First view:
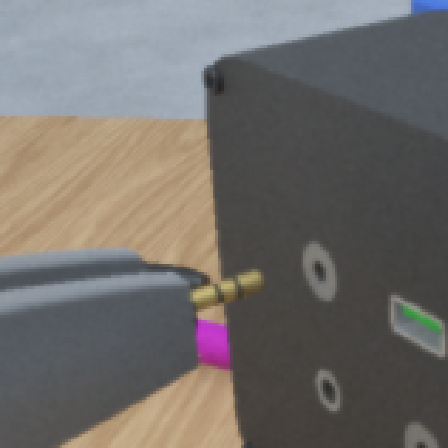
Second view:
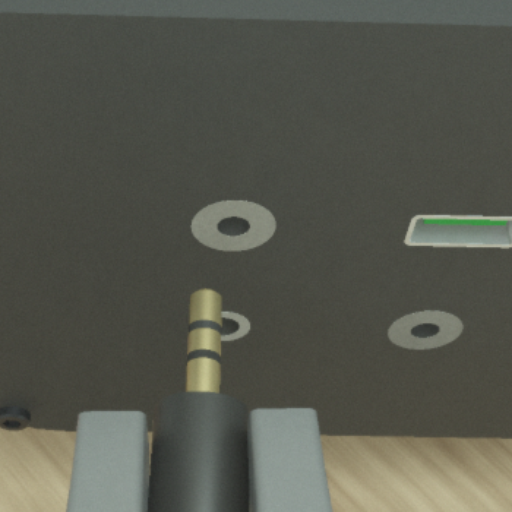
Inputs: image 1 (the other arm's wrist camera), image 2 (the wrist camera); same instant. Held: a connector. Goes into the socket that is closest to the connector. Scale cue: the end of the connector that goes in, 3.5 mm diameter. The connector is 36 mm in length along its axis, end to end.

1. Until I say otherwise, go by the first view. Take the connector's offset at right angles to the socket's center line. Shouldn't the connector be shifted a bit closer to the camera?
Yes

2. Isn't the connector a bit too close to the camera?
No

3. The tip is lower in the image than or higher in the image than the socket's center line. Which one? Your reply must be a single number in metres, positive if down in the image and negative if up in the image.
-0.0016

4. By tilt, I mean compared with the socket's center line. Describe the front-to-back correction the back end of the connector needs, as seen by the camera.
Leaning toward the camera

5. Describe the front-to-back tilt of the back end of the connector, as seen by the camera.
Leaning away from the camera
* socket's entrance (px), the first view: (319, 271)
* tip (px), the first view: (260, 280)
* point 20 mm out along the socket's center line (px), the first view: (214, 305)
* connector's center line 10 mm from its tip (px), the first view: (206, 297)
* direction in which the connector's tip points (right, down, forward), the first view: [0.81, -0.27, 0.52]
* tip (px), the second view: (206, 294)
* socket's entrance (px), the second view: (233, 226)
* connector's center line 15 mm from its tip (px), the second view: (201, 421)
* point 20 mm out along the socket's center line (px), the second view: (238, 381)
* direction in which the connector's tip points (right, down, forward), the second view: [0.04, -0.79, 0.61]
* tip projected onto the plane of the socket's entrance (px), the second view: (205, 224)
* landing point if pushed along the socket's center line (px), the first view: (309, 264)
